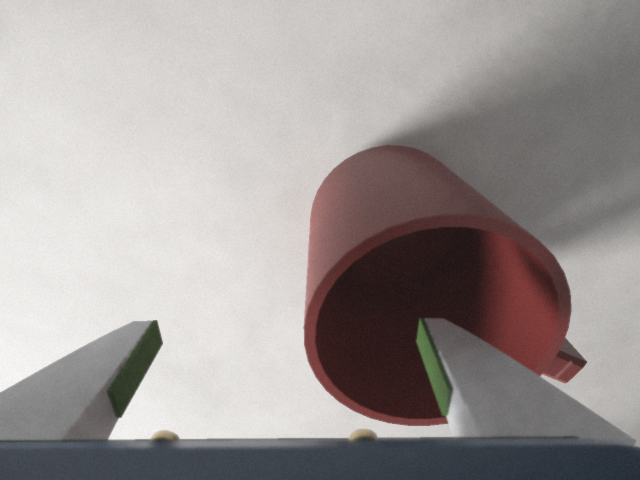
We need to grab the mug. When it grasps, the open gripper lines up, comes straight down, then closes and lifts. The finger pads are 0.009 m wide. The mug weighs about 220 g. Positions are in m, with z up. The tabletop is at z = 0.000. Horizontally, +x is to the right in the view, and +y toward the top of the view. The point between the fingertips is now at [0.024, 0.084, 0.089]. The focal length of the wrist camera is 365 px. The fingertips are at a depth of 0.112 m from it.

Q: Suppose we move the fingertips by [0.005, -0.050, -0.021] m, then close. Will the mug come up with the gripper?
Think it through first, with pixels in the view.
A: Open fingertips: [215, 393] and [404, 391]
Their height above the table: 0.069 m
Way in: clear.
Between the pads: nothing. They close 0.003 m to the side of it.
Answer: No
